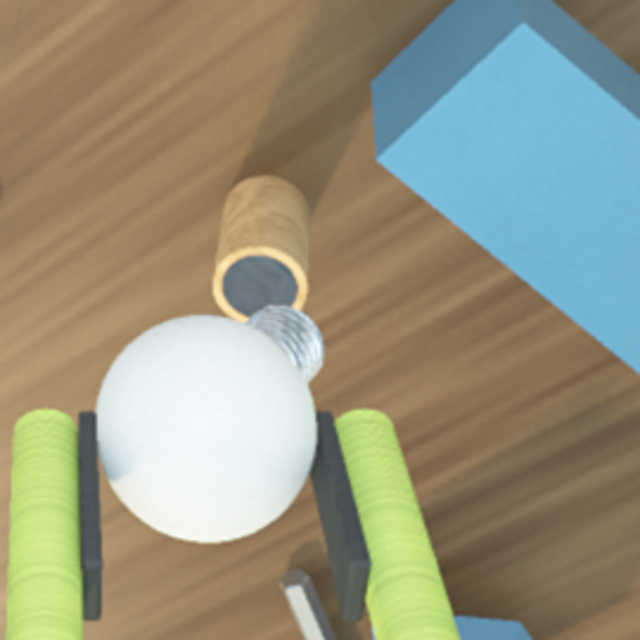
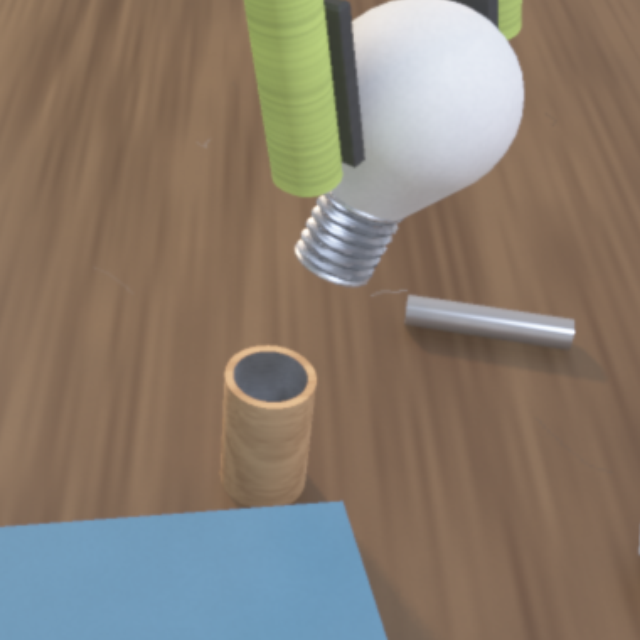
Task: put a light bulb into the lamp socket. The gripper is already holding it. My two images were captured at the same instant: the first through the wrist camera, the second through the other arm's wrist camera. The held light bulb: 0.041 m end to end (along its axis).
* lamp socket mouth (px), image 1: (259, 287)
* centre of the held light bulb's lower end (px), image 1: (285, 342)
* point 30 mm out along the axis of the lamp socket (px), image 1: (249, 395)
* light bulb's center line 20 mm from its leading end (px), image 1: (229, 400)
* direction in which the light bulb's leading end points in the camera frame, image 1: [0.50, -0.23, 0.83]
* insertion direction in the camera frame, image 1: [0.18, -0.41, 0.89]
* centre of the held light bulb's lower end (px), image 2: (330, 265)
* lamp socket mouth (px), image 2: (270, 376)
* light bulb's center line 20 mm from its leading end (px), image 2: (390, 148)
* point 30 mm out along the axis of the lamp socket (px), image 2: (281, 238)
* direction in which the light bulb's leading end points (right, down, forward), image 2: [-0.30, 0.82, 0.48]
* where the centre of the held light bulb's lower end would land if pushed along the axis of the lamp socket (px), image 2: (312, 428)
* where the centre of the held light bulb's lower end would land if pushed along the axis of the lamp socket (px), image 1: (292, 223)
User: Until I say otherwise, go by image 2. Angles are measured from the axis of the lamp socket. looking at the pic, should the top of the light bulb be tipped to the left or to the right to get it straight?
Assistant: left
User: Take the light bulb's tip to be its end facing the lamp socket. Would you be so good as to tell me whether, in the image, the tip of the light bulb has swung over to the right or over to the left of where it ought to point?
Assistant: It has swung 18.5° over to the left.
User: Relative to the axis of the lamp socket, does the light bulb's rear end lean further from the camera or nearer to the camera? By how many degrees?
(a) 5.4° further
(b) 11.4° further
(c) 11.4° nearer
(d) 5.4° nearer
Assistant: b
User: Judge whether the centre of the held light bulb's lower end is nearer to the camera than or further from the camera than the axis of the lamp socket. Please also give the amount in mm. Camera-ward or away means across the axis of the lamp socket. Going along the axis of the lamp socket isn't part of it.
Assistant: 11 mm nearer
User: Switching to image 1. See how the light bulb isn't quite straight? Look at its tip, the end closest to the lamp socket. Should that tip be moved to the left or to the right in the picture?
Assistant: Left
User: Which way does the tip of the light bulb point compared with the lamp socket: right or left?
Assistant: Right
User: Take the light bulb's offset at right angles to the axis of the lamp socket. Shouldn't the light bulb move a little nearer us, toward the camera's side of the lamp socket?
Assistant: No
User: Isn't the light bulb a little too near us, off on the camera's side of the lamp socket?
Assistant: Yes
